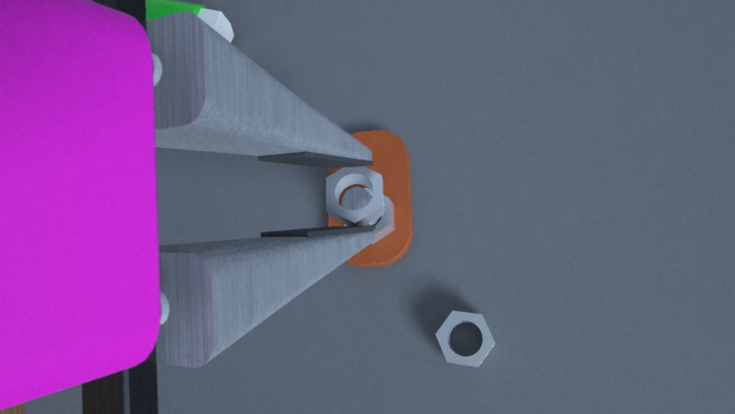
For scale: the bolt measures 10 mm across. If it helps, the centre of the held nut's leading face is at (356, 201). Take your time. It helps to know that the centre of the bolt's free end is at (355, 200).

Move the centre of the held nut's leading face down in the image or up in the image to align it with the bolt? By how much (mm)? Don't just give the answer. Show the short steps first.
Lower end at (356, 201), bolt at (355, 200)
Gap along the axis ≈ 8.2 mm
Pushed straight on, it lands at (363, 208)
Its miss has a component of 8.3 px down in the image
Scale that way ≈ 3.05 px/mm
Offset = 8.3 / 3.05 = 2.7 mm
Answer: 2.7 mm up
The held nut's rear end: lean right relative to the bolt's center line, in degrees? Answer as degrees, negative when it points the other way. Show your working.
Lower end at (356, 201)
10 mm back along its center line: (353, 189)
If it were straight, that would be at (347, 190)
The difference has a component of 5.9 px right
At about 3.45 px/mm, that's 5.9 / 3.45 = 1.7 mm
Its rear end leans asin(1.7 / 10) = 10° that way, so its lower end points left
Answer: 10
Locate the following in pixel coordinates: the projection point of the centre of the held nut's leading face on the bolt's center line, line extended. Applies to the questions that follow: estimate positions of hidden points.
(348, 193)
